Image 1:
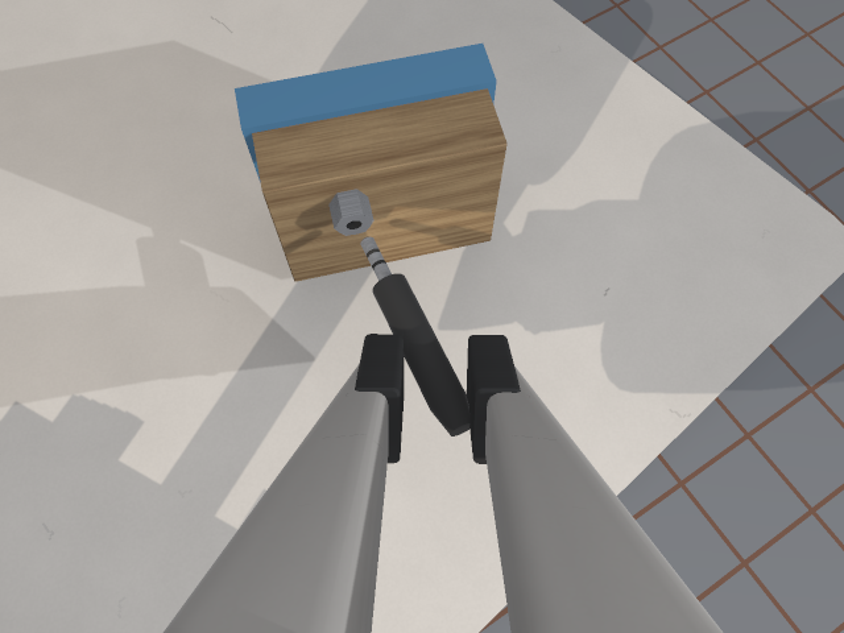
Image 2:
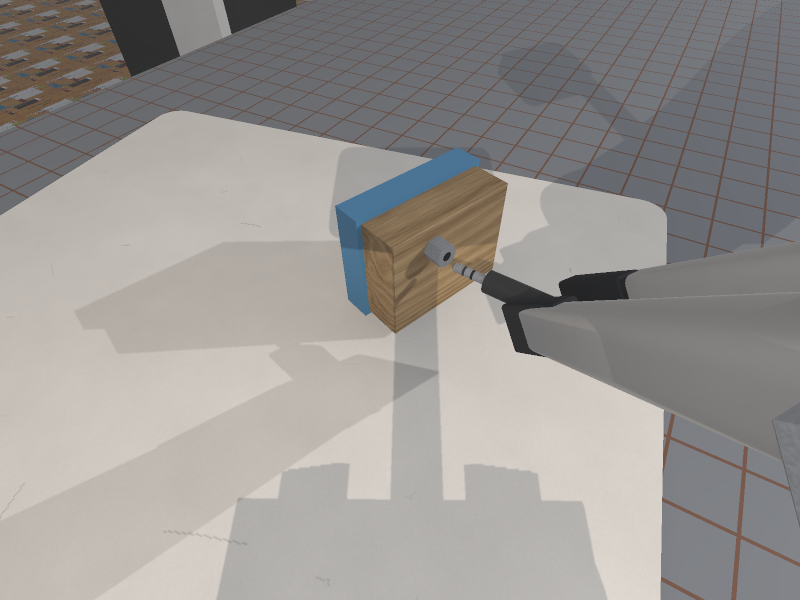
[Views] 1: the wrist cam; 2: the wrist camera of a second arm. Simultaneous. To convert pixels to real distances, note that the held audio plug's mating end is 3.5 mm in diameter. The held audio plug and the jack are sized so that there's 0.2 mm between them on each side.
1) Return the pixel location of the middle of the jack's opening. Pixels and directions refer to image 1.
[354, 224]
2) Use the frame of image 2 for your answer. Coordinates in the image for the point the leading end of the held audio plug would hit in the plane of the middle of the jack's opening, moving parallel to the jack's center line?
[450, 263]
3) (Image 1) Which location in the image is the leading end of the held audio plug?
[366, 240]
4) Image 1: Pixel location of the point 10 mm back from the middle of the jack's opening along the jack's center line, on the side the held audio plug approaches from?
[362, 260]
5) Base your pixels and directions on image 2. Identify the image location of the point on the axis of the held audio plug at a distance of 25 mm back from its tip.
[515, 293]
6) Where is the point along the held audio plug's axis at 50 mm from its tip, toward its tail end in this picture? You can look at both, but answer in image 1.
[455, 416]
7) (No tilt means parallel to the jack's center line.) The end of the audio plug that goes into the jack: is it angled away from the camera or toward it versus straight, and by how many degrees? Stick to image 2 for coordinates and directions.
Toward the camera, 4°
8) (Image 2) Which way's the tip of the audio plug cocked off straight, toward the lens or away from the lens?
Toward
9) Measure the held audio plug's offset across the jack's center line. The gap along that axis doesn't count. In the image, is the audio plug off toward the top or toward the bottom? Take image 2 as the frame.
Bottom
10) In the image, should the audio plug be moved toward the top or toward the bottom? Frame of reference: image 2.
Top
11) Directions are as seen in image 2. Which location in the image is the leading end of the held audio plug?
[454, 266]
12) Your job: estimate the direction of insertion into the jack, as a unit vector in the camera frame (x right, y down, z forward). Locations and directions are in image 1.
[-0.23, -0.89, 0.40]
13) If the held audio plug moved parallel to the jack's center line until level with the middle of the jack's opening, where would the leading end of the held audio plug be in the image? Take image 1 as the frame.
[364, 233]
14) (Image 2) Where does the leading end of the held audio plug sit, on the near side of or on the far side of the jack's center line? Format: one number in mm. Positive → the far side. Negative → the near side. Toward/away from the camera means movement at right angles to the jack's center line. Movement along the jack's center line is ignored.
5
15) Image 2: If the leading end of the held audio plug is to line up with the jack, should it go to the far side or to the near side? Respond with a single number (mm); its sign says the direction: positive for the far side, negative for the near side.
-5
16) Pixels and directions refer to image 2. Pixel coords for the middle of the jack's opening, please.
[446, 256]
